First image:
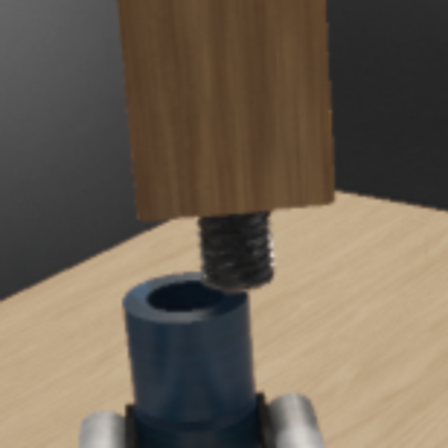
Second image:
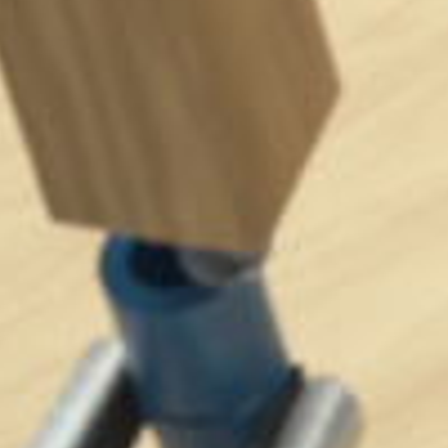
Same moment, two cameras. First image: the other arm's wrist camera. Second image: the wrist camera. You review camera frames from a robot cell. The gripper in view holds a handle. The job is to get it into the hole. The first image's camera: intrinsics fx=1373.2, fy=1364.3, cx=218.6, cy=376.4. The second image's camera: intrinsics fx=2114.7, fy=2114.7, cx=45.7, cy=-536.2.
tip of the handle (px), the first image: [238, 279]
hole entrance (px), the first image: [185, 296]
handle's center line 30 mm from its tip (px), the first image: [221, 53]
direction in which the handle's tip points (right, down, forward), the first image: [0.07, 0.89, 0.45]
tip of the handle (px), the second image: [228, 250]
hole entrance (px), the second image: [173, 251]
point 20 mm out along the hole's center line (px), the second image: [124, 103]
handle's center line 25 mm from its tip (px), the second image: [168, 60]
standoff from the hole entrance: 2 mm
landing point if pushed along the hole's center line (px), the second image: [233, 264]
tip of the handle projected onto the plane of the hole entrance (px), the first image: [239, 292]

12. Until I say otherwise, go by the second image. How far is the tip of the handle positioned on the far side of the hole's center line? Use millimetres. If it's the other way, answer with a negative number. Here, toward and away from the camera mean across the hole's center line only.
-5

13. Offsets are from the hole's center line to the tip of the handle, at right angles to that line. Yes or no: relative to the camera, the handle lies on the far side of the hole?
No

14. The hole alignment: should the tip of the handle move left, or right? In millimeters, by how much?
left, 5 mm

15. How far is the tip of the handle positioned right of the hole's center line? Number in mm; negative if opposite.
5

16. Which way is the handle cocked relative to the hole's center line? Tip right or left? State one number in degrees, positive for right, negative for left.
0.0
